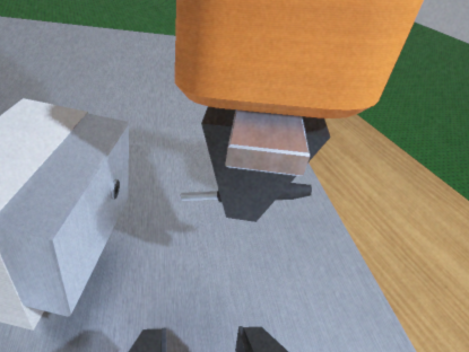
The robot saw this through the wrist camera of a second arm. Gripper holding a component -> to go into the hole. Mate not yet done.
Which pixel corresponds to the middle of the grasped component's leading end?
(180, 196)
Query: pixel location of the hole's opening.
(116, 189)
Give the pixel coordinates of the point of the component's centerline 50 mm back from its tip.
(293, 191)
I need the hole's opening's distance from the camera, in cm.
15.9 cm
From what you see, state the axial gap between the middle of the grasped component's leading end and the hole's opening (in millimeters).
31.4 mm
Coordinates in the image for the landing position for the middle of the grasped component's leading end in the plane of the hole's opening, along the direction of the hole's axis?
(116, 182)
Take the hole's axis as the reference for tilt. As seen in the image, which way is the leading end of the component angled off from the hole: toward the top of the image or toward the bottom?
bottom
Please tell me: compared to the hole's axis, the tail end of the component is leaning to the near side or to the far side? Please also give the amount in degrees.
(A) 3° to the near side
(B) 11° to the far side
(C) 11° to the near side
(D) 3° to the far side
C
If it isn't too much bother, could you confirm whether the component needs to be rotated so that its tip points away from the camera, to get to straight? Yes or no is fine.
No
